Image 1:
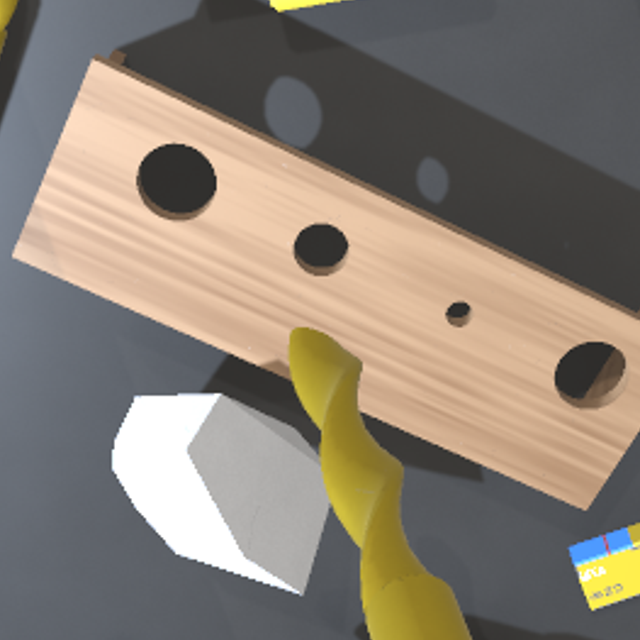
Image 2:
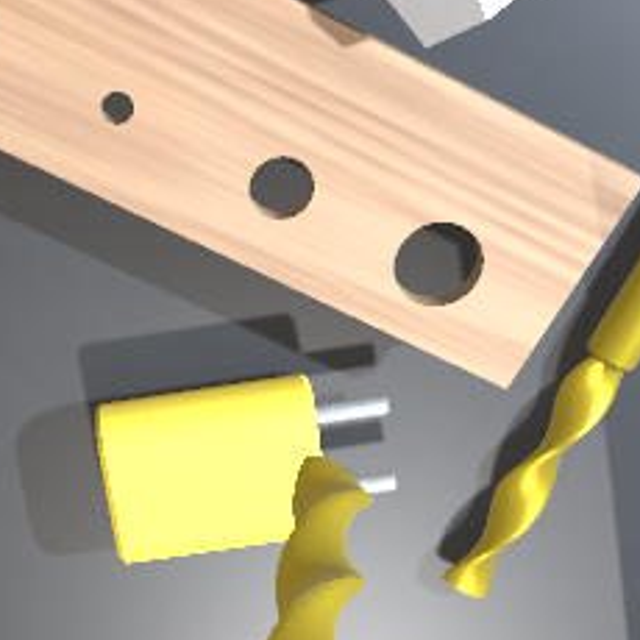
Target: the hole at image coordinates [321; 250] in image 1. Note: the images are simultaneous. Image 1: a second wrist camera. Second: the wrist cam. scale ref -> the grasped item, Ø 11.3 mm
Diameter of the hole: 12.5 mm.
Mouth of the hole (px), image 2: (281, 188)
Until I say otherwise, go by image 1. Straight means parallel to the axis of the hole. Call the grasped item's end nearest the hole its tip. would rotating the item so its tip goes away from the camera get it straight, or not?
yes
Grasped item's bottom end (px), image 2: (334, 482)
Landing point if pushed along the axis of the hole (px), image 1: (323, 179)
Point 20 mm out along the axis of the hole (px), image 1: (320, 283)
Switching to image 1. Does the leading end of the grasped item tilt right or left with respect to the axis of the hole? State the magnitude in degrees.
Left, 11°
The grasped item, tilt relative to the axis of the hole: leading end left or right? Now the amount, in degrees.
Left, 11°
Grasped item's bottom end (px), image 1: (318, 347)
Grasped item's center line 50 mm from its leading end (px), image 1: (385, 539)
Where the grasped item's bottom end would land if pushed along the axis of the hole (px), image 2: (274, 268)
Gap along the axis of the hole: 8.92 cm
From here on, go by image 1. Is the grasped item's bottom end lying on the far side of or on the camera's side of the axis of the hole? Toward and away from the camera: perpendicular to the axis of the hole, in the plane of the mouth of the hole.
Camera's side
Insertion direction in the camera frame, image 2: [0.00, -0.45, 0.90]
